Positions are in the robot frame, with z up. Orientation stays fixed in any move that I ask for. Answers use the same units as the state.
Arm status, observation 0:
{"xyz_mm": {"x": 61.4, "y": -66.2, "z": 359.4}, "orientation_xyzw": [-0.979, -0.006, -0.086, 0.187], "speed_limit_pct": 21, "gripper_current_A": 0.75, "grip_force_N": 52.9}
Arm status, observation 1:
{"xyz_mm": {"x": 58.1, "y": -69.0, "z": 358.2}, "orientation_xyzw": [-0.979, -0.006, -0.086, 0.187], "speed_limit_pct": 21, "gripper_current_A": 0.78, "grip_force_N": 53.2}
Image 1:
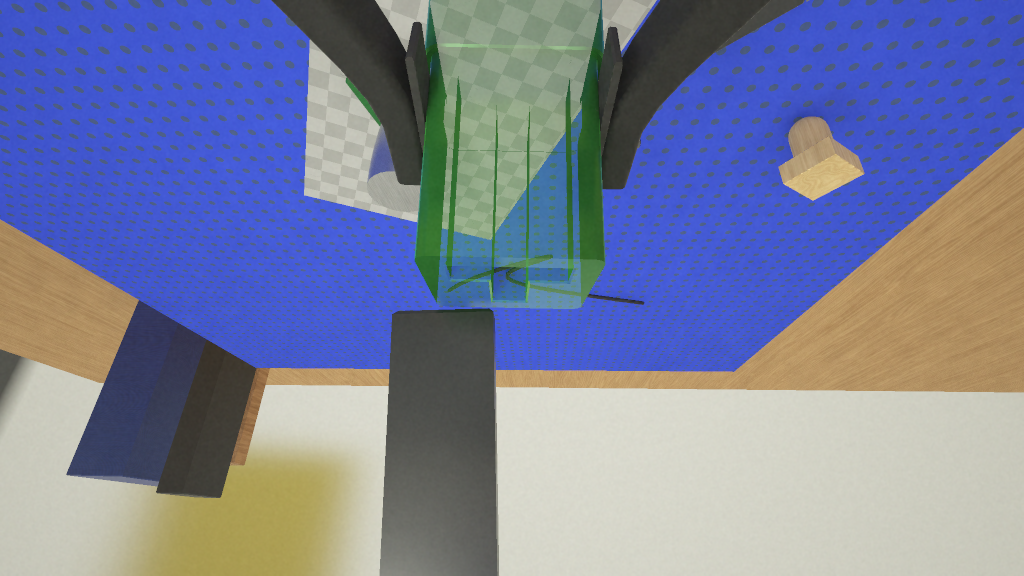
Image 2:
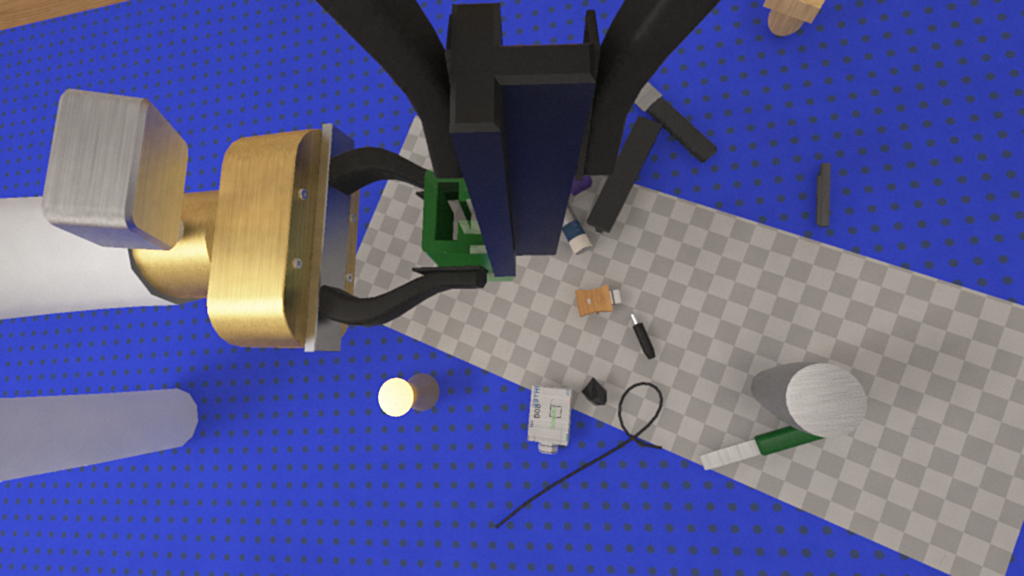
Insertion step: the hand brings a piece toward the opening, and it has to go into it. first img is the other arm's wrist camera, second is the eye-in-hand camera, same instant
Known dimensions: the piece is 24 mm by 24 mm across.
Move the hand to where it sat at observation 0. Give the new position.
{"x": 61.4, "y": -66.2, "z": 359.4}
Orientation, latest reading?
[-0.979, -0.006, -0.086, 0.187]
